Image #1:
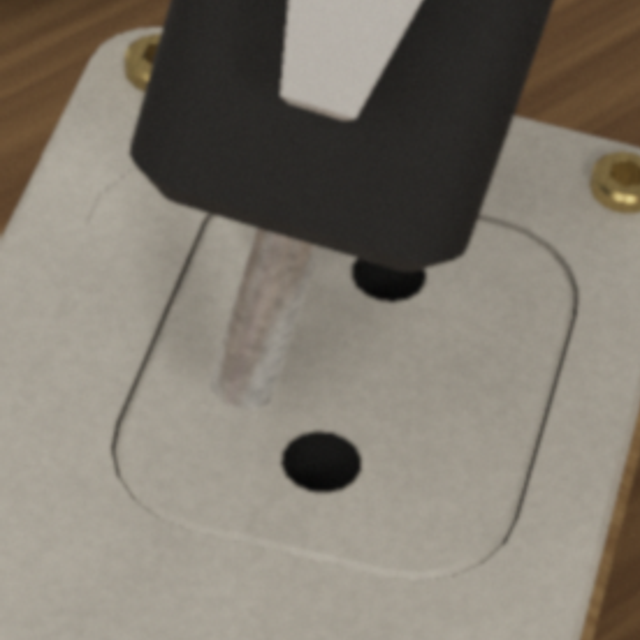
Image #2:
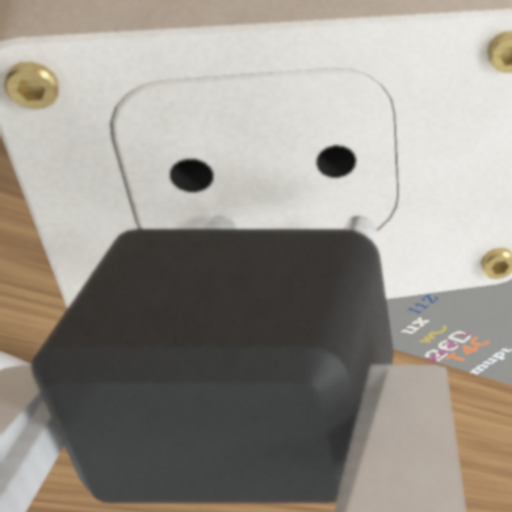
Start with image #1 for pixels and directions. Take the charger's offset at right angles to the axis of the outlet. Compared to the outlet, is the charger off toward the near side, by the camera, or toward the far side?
Toward the near side, 1.2 mm.
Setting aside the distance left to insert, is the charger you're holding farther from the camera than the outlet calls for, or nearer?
Nearer
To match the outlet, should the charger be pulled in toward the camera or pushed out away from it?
Pushed out
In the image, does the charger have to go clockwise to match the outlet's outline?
Yes.
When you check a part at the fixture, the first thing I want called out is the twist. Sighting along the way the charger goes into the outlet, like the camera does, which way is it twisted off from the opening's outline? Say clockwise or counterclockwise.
counterclockwise
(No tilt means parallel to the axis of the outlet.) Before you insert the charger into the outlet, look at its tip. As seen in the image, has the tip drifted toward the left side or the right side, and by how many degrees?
The left side, 8.8 degrees
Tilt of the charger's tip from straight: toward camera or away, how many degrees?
Toward, 15.6°
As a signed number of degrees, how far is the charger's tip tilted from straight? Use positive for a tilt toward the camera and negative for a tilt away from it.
+15.6°
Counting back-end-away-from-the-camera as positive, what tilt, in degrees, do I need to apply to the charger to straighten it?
-15.6 degrees
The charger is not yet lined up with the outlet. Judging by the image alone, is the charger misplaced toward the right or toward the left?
Toward the left
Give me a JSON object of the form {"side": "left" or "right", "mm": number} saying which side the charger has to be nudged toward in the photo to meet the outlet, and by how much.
{"side": "right", "mm": 6.9}
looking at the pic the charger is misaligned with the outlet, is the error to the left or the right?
to the left
